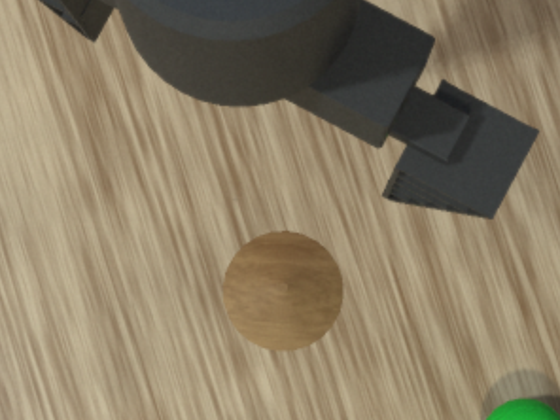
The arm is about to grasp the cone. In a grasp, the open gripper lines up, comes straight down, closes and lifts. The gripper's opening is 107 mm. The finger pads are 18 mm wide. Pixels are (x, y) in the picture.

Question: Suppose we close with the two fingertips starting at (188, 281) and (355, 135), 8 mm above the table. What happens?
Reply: The fingers miss it, and close on air.
